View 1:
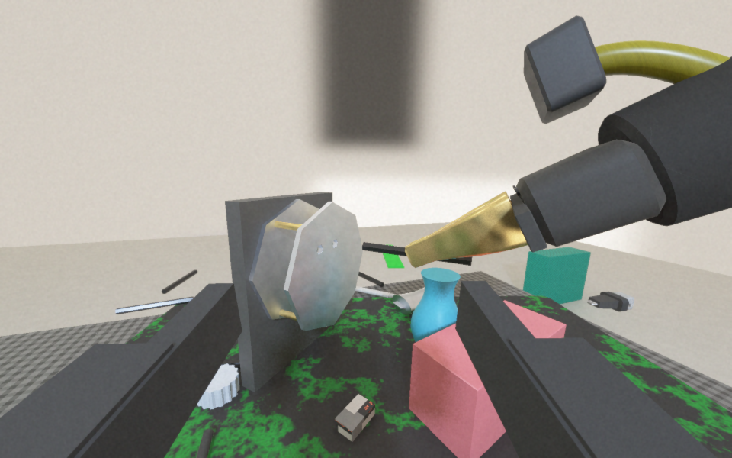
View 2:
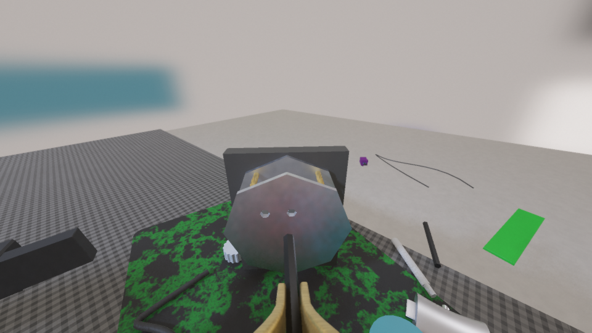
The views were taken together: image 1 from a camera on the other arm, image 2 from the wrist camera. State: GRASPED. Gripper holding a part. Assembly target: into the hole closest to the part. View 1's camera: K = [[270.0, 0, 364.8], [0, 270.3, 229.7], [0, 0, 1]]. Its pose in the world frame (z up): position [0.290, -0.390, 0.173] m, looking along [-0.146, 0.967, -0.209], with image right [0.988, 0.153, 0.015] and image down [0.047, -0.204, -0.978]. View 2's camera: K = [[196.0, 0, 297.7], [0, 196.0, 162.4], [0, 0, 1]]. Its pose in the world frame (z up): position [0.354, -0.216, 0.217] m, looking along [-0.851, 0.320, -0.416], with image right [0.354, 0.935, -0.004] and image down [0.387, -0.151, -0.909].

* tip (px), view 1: (363, 246)
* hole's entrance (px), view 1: (335, 243)
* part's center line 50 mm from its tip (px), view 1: (427, 254)
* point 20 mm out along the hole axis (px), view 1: (355, 246)
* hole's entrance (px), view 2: (291, 212)
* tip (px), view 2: (288, 237)
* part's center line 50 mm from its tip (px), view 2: (293, 323)
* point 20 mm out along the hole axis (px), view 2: (292, 230)
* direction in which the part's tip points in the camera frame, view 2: [-0.09, -0.41, 0.91]
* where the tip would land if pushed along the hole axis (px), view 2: (288, 210)
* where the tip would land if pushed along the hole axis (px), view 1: (333, 241)
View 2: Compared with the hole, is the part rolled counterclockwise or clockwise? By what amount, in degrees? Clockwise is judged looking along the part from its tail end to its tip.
Unclear from this view: somewhere between 28° clockwise and 0°. I'd look again from closer, or from another side.
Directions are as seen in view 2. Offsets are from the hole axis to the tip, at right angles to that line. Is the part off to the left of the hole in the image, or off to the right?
It's off to the left.
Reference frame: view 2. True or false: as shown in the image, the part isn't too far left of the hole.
False
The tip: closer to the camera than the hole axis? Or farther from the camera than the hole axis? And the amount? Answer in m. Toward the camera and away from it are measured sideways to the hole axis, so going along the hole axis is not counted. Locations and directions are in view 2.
closer, 0.0022 m
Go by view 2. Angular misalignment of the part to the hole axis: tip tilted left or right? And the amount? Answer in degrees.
left, 2°
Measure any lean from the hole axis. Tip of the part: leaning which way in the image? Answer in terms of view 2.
Left
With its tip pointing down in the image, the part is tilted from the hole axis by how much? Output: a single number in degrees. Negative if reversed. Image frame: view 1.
1
